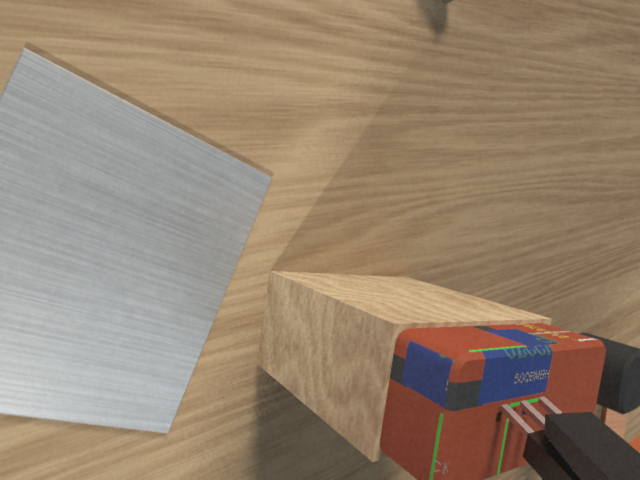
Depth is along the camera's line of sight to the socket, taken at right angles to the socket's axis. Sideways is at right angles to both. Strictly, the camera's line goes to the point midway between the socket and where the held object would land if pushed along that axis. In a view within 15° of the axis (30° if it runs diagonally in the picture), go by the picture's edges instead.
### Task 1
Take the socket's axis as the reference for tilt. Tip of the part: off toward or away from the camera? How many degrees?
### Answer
Away, 9°

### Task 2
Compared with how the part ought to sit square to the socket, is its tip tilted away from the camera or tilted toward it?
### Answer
Away from the camera

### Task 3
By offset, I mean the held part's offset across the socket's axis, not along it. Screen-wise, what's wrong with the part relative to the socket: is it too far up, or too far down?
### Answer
It's too far up on the screen.

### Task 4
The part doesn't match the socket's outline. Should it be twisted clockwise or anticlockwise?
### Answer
clockwise

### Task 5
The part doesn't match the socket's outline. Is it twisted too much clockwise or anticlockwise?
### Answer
anticlockwise

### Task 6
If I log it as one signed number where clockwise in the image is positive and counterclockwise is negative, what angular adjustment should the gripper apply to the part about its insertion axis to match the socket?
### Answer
13°

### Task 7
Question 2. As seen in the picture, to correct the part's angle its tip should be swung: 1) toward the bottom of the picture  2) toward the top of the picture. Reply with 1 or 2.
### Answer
1

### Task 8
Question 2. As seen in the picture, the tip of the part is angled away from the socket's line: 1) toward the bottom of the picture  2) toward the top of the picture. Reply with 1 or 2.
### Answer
2
